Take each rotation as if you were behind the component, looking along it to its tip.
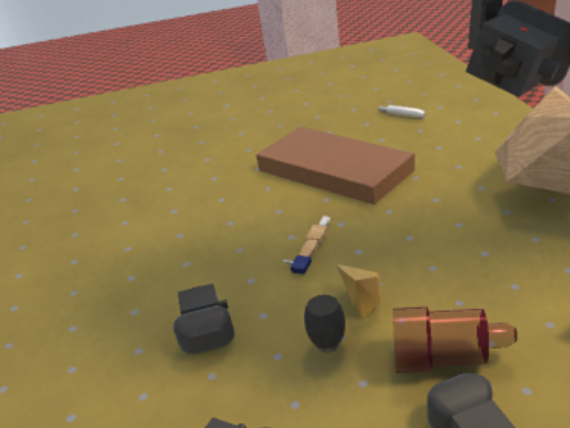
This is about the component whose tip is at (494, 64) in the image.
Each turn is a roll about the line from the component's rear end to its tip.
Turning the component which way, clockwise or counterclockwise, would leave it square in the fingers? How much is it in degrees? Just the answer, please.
clockwise, 15.9 deg

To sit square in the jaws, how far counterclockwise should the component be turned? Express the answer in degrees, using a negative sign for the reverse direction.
-15.9
